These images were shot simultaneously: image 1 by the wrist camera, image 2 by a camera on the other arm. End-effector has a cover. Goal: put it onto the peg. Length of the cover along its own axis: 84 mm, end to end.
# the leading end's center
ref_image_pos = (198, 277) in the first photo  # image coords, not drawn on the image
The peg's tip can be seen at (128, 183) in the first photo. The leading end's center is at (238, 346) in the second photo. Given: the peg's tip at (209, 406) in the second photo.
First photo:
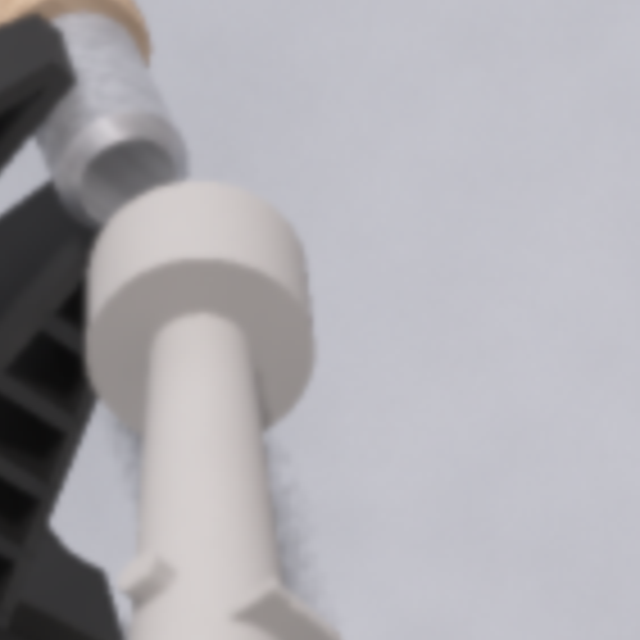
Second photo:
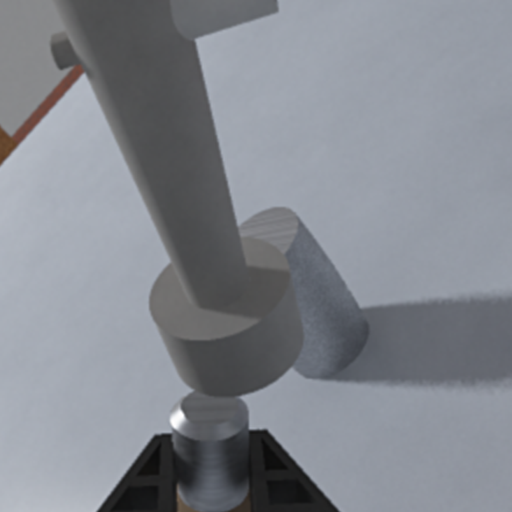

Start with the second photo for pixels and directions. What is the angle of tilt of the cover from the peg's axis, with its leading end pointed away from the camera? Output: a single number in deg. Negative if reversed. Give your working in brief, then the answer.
If it were straight, the cover would be seen about 54° from end-on
It's seen about 45° from end-on
Its tail end leans 54 - 45 = 9° towards the camera, so its leading end points away from the camera
Final answer: 9

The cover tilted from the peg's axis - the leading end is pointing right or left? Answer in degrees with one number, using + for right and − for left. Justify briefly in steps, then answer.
Leading end at (238, 346)
30 mm back along its center line: (183, 183)
If it were straight, that would be at (236, 155)
The difference has a component of 53.9 px left
At about 7.87 px/mm, that's 53.9 / 7.87 = 6.8 mm
Its tail end leans asin(6.8 / 30) = 13° that way, so its leading end points right
Final answer: 13

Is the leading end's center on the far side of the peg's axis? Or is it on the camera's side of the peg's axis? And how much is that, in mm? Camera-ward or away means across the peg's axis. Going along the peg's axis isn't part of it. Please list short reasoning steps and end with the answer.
The second photo: leading end at (238, 346), peg at (209, 406)
The first photo: leading end at (198, 277), peg at (128, 183)
Let g be the gap along the axis, d the offset away from the second photo's camera, and s the offset to the right in the second photo
s ≈ 5.0 mm
In the second photo it looks 9.2 mm out along the axis: 0.76 g + 0.65 d - 0.02 s = 9.2
In the first photo it looks 2.3 mm across the axis (right is positive): 0.93 d + 0.36 s = 2.3
Solving: g = 11.8 mm, d = 0.5 mm
Final answer: 0.5 mm to the far side
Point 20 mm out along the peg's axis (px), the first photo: (185, 307)
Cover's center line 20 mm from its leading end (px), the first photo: (202, 405)
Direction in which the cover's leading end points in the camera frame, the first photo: [-0.03, -0.75, 0.66]
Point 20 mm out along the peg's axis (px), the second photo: (204, 305)
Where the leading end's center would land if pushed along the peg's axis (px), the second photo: (238, 403)
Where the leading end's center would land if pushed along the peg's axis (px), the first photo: (164, 207)
